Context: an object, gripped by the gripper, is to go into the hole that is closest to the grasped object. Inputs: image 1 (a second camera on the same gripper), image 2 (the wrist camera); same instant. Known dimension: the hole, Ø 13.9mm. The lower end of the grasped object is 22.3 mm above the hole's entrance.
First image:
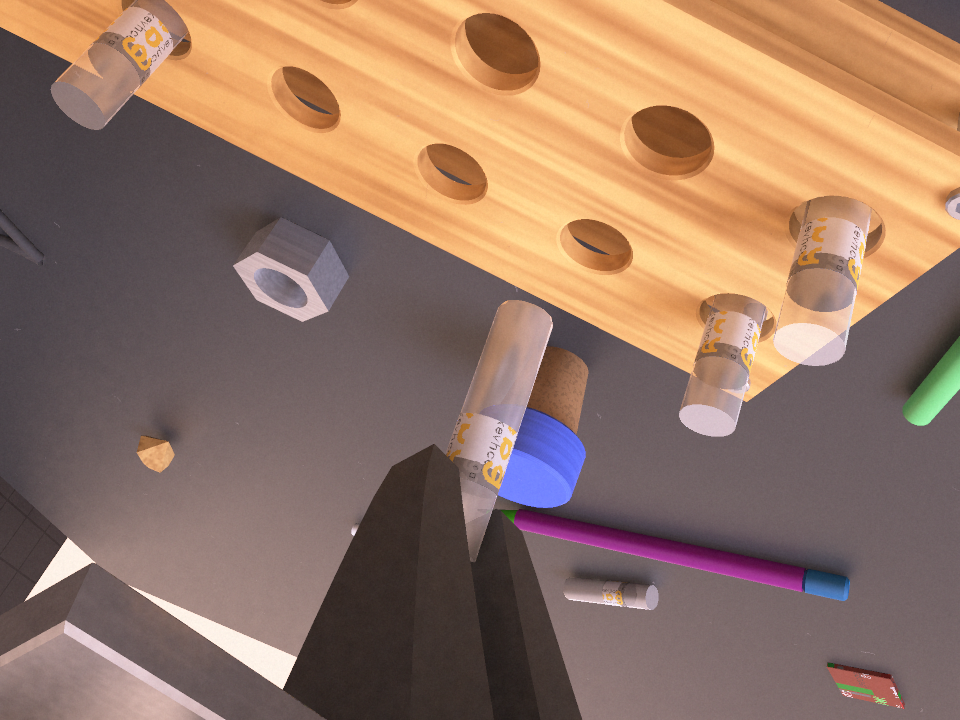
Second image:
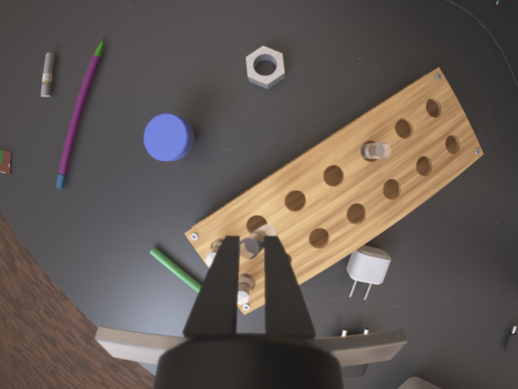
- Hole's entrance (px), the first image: (594,247)
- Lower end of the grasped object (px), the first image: (526,313)
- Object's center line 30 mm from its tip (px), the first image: (470,476)
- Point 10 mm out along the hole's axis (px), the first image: (577,287)
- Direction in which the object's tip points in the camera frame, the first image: [0.32, -0.88, 0.34]
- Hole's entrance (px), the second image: (257,225)
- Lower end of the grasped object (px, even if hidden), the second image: (267,232)
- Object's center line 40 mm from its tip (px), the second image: (249,247)
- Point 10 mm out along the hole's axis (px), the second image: (256,229)
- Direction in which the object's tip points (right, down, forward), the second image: [0.23, -0.04, 0.97]
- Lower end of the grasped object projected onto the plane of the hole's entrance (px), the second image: (268,224)
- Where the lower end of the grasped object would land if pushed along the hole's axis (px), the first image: (567,221)
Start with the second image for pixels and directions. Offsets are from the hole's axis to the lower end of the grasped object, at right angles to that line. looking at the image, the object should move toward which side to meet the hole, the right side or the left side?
the left side
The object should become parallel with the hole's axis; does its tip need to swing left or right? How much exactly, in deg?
Left, 9.7 degrees
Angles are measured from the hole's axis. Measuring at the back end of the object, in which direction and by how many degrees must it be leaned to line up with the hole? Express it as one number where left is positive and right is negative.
-9.7°
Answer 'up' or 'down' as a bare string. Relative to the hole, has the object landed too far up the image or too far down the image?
up
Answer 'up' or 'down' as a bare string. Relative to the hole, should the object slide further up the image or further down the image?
down
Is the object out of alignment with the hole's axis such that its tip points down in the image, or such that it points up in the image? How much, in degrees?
Down, 4.8 degrees
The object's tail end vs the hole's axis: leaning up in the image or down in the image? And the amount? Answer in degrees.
Up, 4.8 degrees
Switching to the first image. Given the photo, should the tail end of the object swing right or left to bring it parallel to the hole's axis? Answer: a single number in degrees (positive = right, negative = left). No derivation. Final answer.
-4.3
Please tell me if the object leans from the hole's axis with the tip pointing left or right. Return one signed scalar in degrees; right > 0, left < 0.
-4.3
